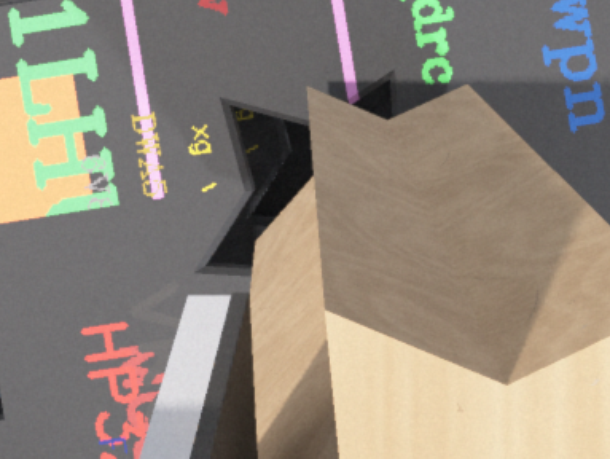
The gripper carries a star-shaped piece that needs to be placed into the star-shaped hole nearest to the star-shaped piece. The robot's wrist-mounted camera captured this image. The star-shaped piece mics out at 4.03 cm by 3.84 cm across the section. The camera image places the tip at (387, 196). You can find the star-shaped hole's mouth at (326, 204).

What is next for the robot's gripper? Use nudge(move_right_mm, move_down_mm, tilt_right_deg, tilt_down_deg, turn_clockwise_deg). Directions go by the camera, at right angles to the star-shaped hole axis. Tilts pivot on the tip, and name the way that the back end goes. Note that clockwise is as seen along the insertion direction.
nudge(-10.1, 2.4, -9, 1, -9)
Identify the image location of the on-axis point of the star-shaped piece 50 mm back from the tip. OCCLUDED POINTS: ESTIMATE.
(410, 264)
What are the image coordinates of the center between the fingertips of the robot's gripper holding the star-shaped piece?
(479, 398)
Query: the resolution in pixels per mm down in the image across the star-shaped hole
6.3
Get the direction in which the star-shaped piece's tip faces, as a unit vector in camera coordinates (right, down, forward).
[-0.11, 0.02, 0.99]
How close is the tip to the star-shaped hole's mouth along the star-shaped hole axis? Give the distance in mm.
Hard to tell from nearly end-on: about 0 to 13 mm. A look from the side would settle it.
